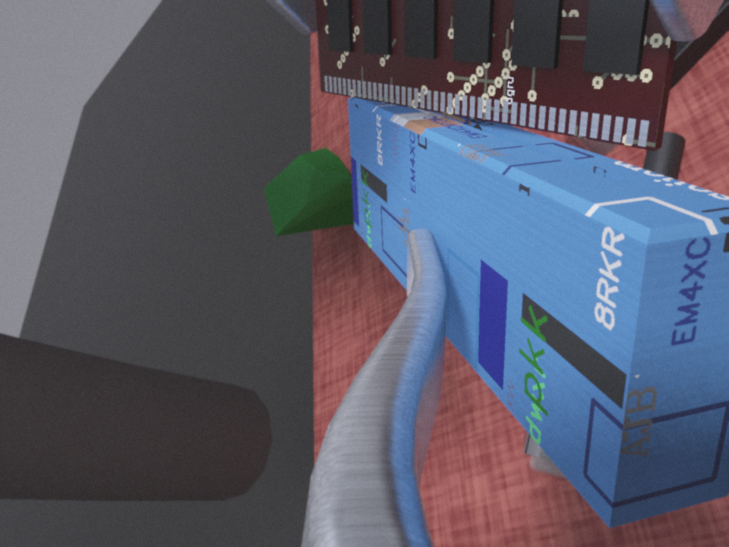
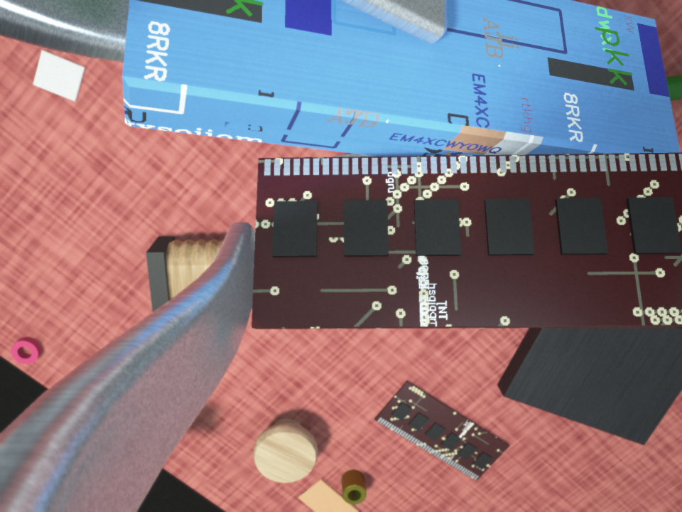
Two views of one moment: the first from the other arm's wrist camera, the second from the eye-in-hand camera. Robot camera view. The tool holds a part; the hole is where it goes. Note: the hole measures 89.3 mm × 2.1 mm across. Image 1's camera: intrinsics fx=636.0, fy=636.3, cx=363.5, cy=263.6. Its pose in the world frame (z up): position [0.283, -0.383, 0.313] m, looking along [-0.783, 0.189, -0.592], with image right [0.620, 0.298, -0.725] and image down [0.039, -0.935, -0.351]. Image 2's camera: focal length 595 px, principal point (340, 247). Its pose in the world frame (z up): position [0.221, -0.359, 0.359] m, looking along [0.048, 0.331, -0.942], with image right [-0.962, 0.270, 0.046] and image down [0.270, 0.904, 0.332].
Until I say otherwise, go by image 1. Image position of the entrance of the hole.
(469, 123)
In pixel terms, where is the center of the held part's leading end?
(444, 112)
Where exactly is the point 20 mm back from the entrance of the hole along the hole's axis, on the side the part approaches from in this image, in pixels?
(471, 7)
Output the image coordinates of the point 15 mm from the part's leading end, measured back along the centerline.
(445, 29)
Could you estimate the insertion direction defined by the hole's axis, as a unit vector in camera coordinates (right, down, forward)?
[0.04, 0.93, 0.38]
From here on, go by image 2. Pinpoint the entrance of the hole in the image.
(442, 152)
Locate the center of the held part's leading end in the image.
(473, 156)
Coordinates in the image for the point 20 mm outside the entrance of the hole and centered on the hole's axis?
(448, 244)
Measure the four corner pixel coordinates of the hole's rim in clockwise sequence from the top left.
(234, 122), (615, 172), (608, 175), (233, 127)
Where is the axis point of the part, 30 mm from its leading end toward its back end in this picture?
(483, 300)
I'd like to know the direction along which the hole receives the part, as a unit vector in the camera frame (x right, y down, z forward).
[-0.02, -0.96, 0.28]
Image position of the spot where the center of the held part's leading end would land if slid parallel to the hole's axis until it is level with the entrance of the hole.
(473, 150)
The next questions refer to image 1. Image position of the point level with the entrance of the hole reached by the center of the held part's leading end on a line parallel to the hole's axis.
(444, 120)
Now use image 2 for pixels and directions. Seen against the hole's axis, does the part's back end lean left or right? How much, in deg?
left, 1 degree
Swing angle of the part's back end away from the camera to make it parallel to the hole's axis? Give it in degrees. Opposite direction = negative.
0
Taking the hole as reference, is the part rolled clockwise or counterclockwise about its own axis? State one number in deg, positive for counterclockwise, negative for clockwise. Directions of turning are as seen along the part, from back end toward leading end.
19
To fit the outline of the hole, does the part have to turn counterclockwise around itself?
no
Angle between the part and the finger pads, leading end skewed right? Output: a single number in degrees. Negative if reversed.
1
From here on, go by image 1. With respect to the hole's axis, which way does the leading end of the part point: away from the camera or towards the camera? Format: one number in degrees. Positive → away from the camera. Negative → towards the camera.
1
